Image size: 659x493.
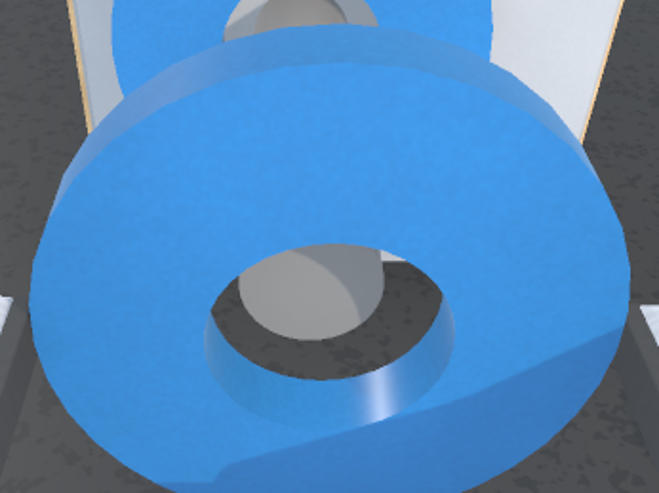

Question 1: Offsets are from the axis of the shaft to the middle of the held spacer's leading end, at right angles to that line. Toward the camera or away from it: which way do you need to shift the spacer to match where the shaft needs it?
Toward
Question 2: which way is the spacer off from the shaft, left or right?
right
